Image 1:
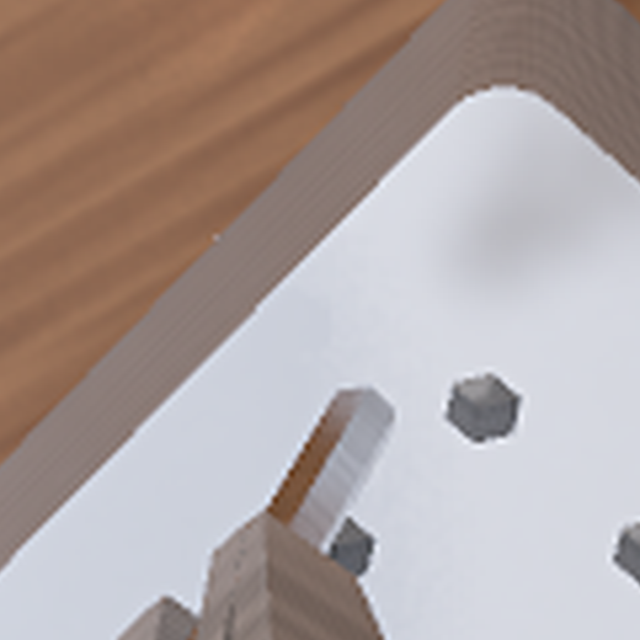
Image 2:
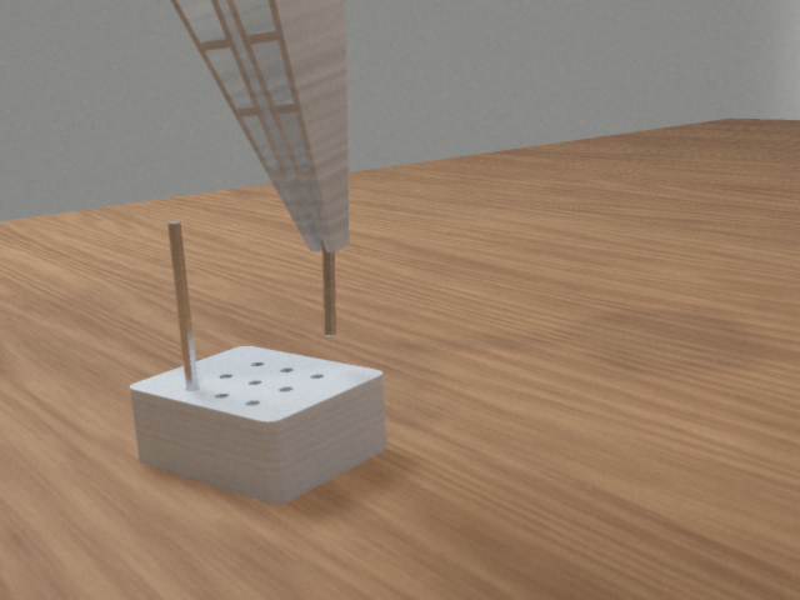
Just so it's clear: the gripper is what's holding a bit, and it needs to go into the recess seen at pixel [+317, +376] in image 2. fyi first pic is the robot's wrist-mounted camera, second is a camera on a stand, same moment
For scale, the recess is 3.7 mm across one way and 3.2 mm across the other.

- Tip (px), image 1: (363, 415)
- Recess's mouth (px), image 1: (483, 408)
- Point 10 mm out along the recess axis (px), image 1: (468, 508)
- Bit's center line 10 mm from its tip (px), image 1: (310, 507)
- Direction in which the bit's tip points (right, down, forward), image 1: [0.25, -0.45, 0.86]
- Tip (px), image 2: (329, 334)
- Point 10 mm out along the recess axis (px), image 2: (313, 335)
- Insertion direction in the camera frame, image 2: [0.06, 0.97, 0.24]
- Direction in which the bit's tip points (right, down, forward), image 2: [0.01, 0.99, 0.11]
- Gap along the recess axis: 8.6 mm
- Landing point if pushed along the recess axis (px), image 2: (332, 369)
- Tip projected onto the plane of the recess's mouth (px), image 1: (381, 332)
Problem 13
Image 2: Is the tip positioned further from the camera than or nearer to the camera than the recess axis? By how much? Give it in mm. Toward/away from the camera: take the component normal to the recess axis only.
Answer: 4.5 mm further
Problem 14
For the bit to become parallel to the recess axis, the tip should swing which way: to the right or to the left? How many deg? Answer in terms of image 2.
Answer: 3 degrees right
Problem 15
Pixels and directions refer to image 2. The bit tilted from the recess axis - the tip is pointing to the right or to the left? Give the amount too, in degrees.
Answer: 3 degrees left
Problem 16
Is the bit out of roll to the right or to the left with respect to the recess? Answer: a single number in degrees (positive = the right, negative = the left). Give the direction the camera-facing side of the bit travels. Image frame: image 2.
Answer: -2
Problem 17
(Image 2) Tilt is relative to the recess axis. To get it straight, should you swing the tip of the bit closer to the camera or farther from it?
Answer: farther
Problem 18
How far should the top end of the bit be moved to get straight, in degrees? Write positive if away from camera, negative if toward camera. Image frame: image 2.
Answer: -7°
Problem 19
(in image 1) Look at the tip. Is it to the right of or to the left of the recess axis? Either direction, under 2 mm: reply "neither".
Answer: Left
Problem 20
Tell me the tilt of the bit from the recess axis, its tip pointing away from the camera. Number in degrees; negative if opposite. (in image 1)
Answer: 2
